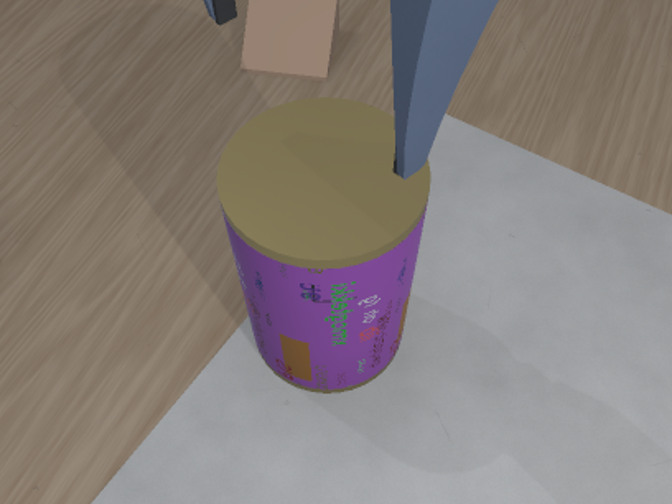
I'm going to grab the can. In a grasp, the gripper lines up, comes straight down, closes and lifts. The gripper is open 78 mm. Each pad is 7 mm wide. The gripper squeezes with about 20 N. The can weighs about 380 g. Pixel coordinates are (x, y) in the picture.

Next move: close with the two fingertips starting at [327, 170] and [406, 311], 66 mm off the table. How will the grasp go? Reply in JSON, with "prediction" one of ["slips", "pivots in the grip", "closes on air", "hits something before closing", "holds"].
{"prediction": "holds"}
